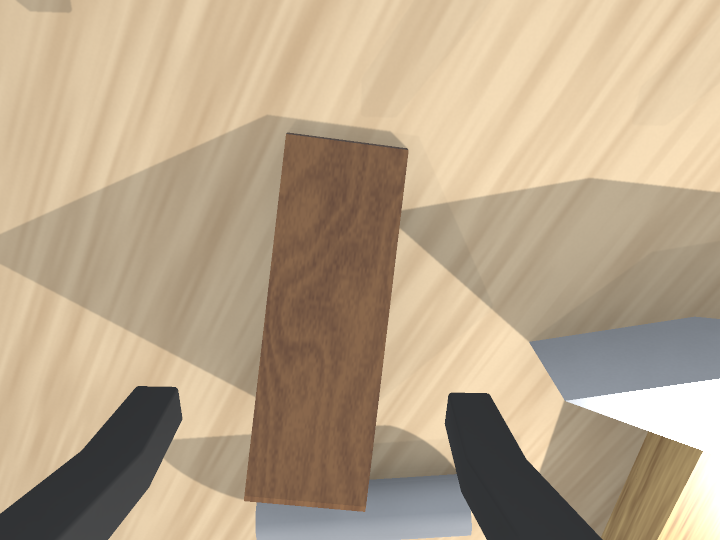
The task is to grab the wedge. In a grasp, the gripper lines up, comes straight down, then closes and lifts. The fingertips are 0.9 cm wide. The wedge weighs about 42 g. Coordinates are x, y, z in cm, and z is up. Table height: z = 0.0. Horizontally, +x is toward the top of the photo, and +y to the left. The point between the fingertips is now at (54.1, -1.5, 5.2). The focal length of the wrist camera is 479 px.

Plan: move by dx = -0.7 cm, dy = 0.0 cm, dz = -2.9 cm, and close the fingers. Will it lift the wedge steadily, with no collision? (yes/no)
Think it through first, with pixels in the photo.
Open fingertips: (221, 356) and (428, 360)
Their height above the table: 2.3 cm
Way in: clear.
The fingers overlap it by 0.6 cm from their tips.
Width at the pads: 3.3 cm
Once gripped, the pads press on it about 5° from head-on.
Weight: about 42 g
Center of mass: (323, 351), 0.4 cm horizontally from the middle of where it's gripped
The pads can hold that.
Answer: yes

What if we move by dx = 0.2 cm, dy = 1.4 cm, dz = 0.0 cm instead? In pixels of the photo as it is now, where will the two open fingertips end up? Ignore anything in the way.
(114, 397) and (383, 402)

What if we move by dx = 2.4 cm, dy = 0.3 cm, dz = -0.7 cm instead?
(159, 289) and (435, 296)

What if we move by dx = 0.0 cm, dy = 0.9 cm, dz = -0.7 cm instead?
(150, 385) and (402, 390)

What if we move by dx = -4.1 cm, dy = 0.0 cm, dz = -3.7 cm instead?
(238, 430) and (417, 434)

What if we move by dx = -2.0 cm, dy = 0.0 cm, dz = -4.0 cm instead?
(233, 372) and (419, 376)

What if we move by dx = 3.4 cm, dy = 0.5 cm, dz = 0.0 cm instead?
(124, 258) and (432, 266)

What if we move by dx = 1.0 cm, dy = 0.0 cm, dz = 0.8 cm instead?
(160, 389) and (457, 395)
